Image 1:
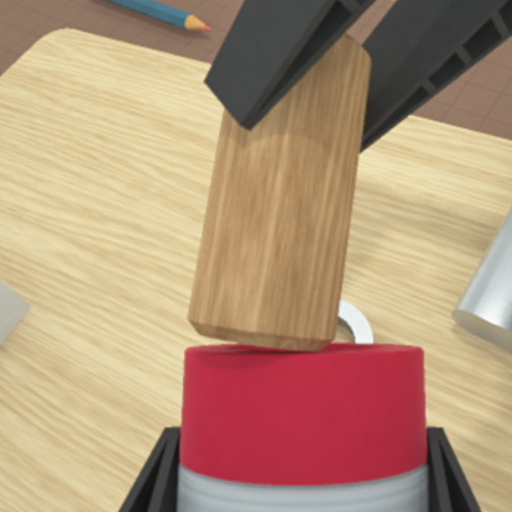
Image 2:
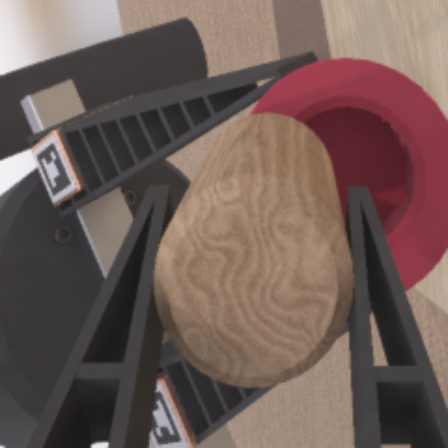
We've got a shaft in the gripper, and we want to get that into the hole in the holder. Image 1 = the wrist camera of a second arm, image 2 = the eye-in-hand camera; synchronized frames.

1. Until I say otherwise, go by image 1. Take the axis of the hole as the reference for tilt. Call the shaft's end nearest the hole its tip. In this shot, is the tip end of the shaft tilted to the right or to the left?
It's tilted to the left.

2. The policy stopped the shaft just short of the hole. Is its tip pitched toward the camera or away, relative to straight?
Its tip is pitched away from the camera.

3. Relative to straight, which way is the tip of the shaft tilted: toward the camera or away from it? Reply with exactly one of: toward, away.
away

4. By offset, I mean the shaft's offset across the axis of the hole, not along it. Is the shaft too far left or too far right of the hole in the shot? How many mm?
Left, 7.6 mm

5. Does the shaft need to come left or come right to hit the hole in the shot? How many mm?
Right, 7.6 mm

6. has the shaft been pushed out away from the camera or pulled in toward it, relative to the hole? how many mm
pulled in toward the camera, 12.2 mm

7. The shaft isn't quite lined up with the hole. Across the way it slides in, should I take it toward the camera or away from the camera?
away
